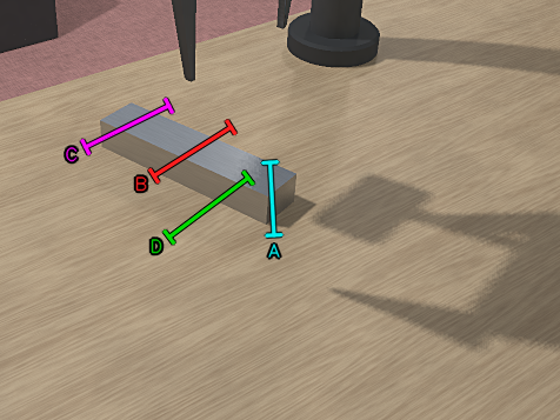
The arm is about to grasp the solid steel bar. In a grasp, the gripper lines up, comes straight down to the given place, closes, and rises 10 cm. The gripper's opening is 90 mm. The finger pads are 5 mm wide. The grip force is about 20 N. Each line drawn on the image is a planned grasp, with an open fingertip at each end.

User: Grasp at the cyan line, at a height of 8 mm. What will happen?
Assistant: It slips out as the fingers close.
